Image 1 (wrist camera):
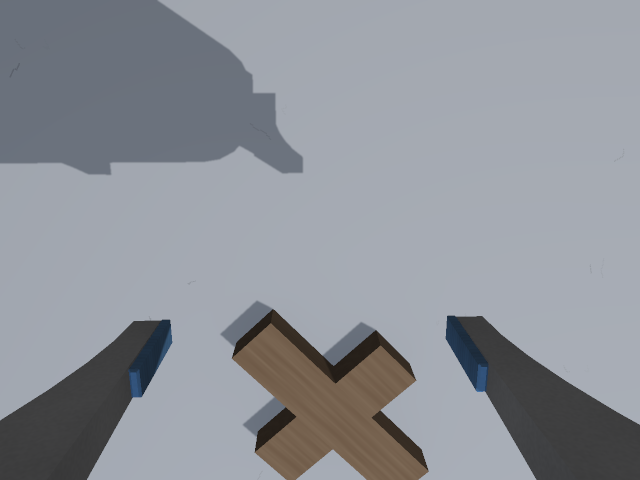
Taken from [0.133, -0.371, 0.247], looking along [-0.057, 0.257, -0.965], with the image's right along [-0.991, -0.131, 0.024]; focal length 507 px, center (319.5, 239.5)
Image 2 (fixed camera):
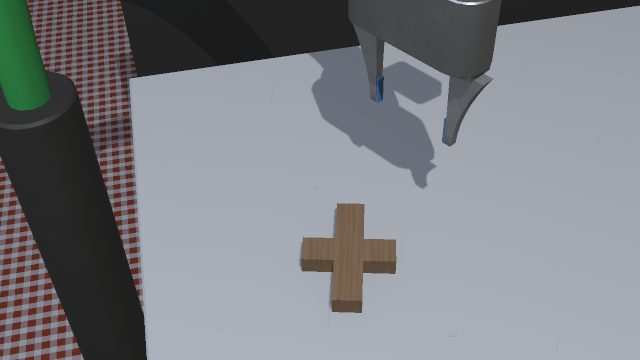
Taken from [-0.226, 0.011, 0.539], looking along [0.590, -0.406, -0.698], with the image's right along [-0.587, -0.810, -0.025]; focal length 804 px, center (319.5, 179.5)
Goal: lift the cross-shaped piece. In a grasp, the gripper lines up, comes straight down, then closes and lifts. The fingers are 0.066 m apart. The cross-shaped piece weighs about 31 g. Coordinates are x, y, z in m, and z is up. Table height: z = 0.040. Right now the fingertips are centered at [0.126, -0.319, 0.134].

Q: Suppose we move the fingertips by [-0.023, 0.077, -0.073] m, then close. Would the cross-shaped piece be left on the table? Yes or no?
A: Yes

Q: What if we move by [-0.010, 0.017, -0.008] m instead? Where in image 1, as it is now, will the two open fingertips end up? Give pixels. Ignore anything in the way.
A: [216, 380] and [463, 376]

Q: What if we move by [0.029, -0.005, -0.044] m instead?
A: [116, 245] and [323, 242]

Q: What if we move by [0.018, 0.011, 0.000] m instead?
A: [96, 364] and [366, 359]

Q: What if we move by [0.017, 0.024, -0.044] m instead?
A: [151, 333] and [349, 330]

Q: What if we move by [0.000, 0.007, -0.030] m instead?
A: [196, 308] and [415, 305]

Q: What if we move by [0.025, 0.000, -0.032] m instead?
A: [115, 275] and [337, 272]
